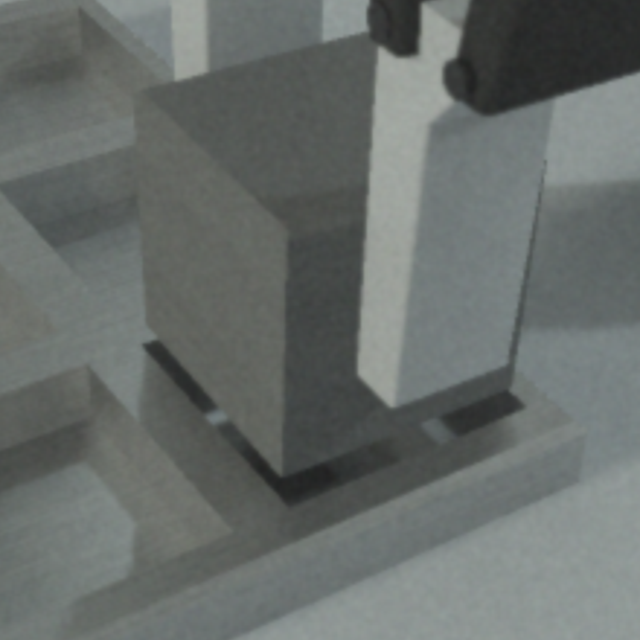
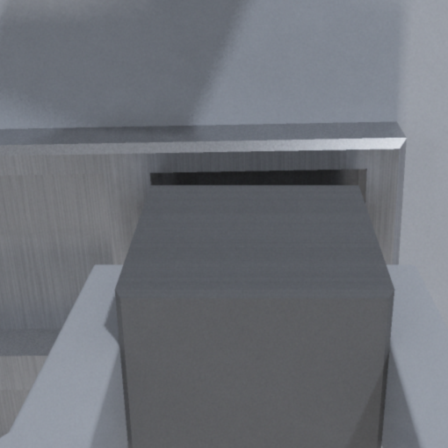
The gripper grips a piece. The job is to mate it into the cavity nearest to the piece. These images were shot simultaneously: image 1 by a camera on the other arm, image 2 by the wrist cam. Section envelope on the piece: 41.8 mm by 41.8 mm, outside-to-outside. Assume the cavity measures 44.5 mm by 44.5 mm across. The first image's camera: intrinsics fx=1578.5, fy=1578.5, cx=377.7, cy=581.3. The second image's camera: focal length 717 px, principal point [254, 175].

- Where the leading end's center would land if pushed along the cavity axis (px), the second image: [254, 268]
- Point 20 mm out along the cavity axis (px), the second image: [260, 318]
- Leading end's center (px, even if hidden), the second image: [254, 273]
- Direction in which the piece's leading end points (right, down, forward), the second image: [0.00, -0.38, 0.93]
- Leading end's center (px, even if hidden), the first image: [326, 360]
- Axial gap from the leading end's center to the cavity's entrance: 2.5 mm
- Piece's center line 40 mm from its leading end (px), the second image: [254, 398]

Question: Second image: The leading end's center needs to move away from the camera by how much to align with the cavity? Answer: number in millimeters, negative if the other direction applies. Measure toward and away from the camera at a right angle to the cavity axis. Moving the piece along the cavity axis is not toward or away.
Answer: -0.4
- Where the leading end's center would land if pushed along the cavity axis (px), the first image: [326, 372]
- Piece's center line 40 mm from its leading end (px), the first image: [336, 133]

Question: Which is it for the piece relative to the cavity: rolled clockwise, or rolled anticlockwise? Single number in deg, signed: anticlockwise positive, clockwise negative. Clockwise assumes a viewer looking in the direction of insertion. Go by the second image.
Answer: -1.1
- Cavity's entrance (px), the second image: [260, 266]
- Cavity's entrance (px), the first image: [332, 375]

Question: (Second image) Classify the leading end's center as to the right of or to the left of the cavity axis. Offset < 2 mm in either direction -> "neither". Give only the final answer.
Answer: neither

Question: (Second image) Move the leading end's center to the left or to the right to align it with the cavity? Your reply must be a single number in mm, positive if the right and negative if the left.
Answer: 1.2
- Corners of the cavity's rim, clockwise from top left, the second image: [149, 172], [367, 168], [359, 350], [164, 353]
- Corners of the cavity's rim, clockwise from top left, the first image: [140, 344], [368, 264], [528, 407], [289, 508]
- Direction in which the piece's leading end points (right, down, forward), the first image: [-0.06, 0.69, 0.72]
